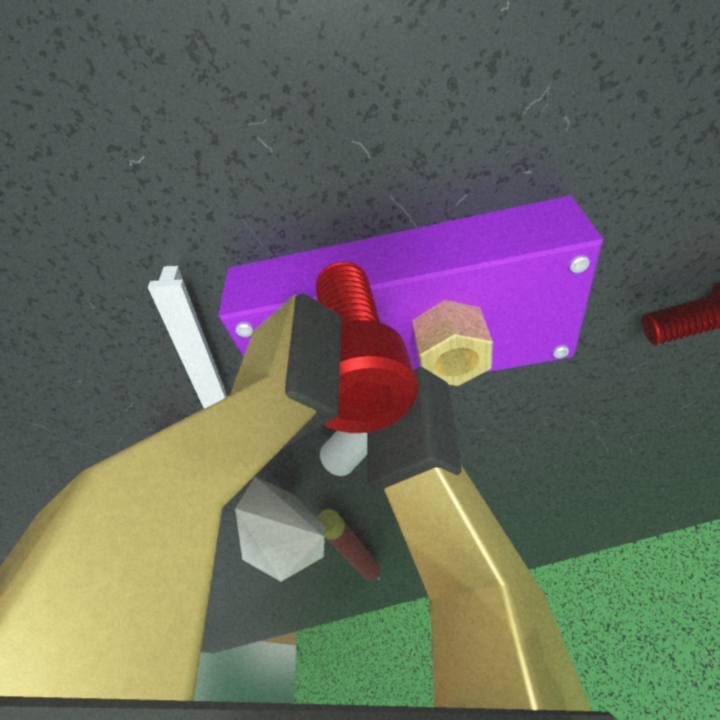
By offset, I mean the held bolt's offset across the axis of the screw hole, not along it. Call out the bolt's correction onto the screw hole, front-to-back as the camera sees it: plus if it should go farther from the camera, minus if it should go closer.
+36.1 mm
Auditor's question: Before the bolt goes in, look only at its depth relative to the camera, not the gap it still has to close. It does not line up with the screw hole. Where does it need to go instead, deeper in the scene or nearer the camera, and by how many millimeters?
Deeper in the scene, 36.1 mm
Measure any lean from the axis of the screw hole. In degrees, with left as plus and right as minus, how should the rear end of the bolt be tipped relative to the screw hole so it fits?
+5°
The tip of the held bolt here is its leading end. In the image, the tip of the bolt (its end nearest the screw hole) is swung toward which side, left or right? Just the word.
left
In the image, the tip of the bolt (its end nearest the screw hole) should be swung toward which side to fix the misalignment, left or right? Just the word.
right
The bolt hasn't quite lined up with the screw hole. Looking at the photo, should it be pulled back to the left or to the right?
It should be pulled back to the right.
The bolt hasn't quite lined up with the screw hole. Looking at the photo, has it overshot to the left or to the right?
It has overshot to the left.
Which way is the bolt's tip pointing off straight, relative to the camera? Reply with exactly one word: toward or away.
away
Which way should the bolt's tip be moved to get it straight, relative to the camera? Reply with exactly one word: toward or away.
toward
